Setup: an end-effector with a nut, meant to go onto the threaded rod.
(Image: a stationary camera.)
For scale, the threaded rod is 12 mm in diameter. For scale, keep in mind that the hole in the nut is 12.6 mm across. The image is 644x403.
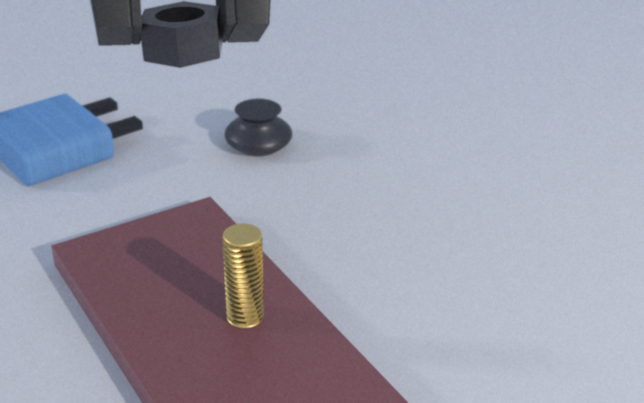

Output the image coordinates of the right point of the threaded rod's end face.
[261, 232]
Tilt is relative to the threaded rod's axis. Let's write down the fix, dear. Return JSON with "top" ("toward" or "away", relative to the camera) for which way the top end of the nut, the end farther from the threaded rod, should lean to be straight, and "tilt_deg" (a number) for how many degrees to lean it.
{"top": "toward", "tilt_deg": 4}
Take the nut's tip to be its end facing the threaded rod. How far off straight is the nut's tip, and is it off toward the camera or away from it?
4°, toward the camera
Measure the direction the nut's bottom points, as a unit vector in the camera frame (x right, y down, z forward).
[0.03, 0.87, 0.49]
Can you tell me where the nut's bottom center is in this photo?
[183, 52]
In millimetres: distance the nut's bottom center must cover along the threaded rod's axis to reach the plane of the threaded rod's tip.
58.8 mm
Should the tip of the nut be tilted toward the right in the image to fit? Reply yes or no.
no
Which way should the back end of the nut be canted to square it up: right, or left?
It should be canted right.
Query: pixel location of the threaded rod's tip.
[242, 233]
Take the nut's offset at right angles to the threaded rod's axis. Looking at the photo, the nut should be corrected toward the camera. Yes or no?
No
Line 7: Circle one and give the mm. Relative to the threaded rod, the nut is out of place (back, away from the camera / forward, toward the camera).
Forward, toward the camera, 1.4 mm
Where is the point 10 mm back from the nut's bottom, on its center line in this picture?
[179, 15]
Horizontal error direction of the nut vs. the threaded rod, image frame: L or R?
L
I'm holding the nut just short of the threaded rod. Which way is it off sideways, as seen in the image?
Left.
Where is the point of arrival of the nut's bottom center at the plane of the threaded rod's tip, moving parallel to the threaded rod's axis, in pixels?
[196, 239]
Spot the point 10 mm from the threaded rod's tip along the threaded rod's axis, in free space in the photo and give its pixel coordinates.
[241, 205]
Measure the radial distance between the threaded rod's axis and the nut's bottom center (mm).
13.6 mm
